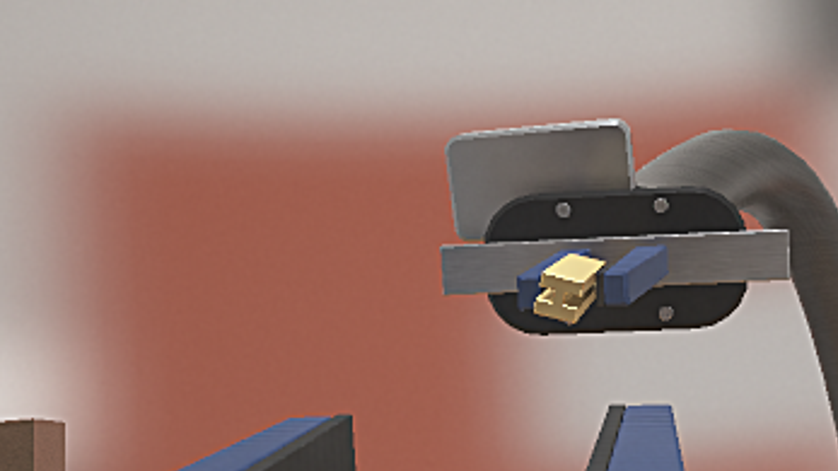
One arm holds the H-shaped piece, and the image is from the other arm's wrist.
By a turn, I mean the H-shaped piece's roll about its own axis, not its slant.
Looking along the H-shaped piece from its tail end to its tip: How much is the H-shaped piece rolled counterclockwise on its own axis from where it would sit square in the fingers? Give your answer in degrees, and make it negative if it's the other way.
17
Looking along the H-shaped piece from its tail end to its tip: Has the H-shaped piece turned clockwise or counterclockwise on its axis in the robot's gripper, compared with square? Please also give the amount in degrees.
17 degrees counterclockwise
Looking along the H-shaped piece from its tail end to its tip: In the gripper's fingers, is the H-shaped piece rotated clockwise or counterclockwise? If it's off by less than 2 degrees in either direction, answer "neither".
counterclockwise
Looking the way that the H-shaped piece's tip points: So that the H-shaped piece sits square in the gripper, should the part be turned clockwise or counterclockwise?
clockwise
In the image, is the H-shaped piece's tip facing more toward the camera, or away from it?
toward
